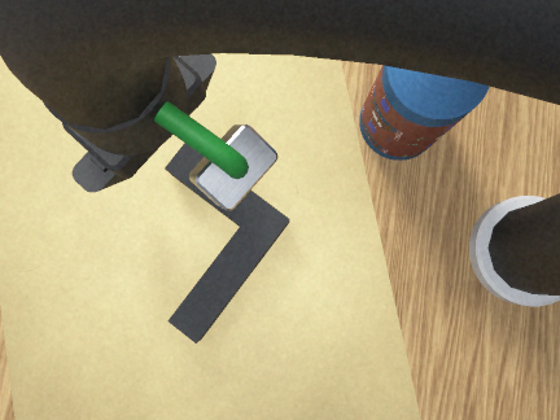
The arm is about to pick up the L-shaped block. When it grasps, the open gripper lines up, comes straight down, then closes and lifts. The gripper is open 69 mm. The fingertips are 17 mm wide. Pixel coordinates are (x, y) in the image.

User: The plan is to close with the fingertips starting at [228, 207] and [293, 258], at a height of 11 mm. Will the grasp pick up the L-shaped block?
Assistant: No.
